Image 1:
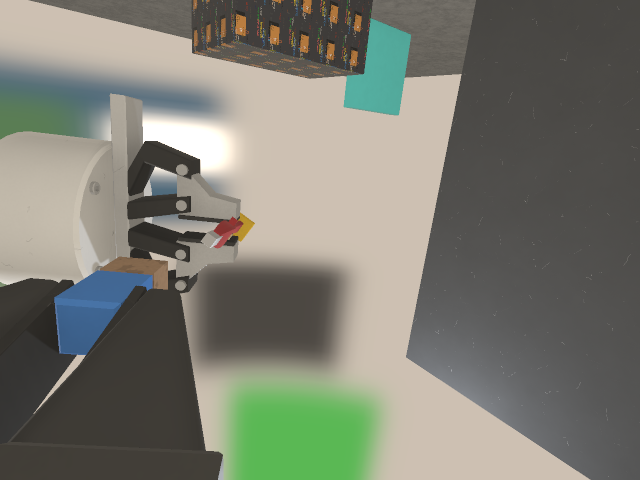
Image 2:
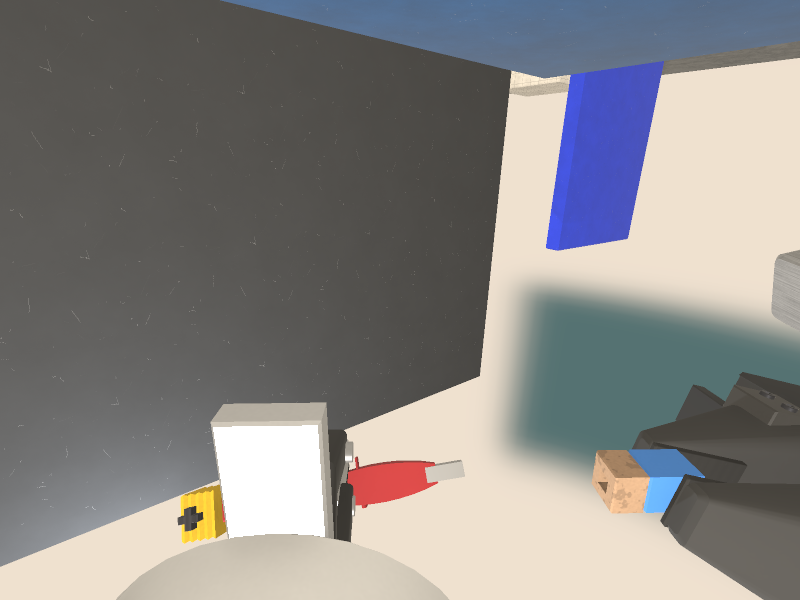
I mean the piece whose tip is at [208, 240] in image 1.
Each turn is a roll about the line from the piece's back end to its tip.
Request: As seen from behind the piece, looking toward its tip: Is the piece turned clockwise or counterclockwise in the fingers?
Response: counterclockwise
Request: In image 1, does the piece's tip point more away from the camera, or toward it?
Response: toward
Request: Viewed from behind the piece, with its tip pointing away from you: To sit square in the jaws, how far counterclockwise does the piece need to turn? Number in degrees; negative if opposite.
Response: -31
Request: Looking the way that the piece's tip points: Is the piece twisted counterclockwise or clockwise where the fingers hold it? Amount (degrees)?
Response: counterclockwise, 31°
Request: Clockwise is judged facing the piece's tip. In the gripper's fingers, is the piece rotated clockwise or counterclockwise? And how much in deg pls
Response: clockwise, 31°
